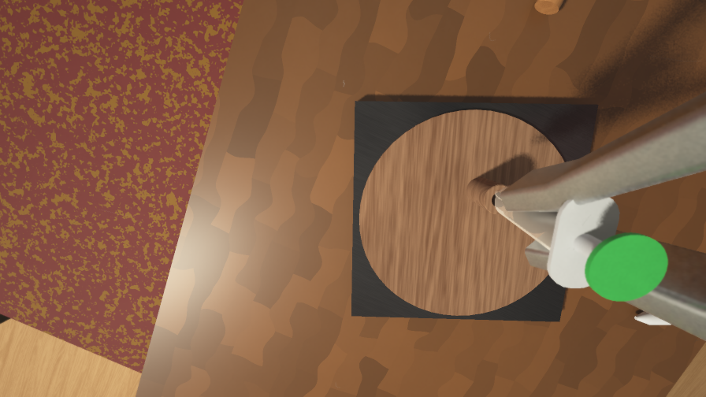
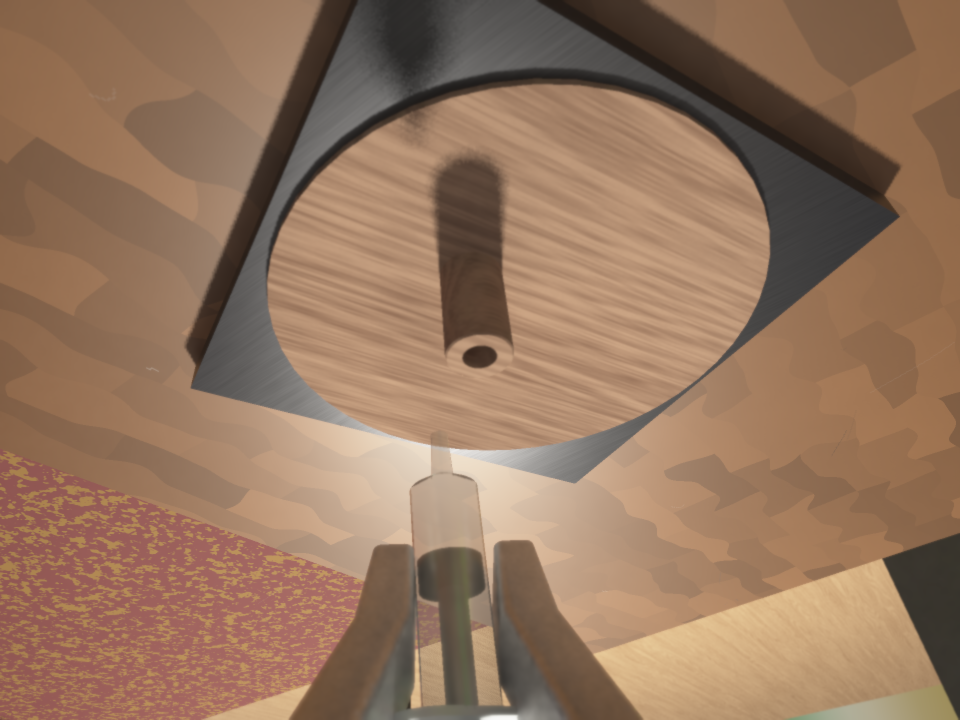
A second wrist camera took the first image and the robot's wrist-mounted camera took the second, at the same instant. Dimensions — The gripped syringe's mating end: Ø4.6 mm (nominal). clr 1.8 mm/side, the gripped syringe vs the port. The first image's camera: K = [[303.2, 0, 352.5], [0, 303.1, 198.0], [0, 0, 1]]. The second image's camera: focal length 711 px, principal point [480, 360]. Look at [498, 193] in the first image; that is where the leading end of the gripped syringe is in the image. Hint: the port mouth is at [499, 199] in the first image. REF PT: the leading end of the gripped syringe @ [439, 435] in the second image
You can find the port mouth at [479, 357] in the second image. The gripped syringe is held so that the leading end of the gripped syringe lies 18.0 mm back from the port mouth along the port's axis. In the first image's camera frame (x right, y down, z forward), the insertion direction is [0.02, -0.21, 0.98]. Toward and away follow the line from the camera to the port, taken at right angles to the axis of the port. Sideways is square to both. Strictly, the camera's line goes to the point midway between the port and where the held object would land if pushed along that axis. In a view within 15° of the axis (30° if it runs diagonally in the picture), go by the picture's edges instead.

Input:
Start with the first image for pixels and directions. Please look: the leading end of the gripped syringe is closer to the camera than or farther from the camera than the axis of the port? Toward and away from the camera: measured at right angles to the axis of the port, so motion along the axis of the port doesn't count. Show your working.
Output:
The first image: tip at [498, 193], port at [499, 199]
The second image: tip at [439, 435], port at [479, 357]
Let g be the gap along the axis, d the offset away from the first image's camera, and s the offset downward in the first image
s ≈ -2.8 mm
In the first image it looks -1.6 mm out along the axis: 0.46 g + 0.89 d + 0.02 s = -1.6
In the second image it looks 16.0 mm out along the axis: 0.76 g - 0.35 d + 0.55 s = 16.0
Solving: g = 18.0 mm, d = -11.0 mm
Final answer: Closer
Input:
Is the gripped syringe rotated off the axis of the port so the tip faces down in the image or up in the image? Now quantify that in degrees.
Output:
Up, 3°
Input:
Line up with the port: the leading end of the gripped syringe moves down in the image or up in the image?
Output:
Down
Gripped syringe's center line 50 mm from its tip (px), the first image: [566, 232]
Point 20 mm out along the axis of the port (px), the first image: [519, 209]
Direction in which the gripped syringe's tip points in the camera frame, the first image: [0.06, -0.26, 0.96]
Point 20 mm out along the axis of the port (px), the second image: [487, 428]
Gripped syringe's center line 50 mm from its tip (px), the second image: [459, 677]
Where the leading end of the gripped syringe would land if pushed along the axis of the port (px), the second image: [435, 372]
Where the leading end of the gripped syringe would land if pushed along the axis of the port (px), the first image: [483, 186]
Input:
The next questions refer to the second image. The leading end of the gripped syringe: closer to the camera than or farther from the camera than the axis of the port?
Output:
Farther
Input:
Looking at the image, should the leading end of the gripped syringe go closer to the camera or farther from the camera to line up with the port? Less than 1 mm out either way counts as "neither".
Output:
Closer
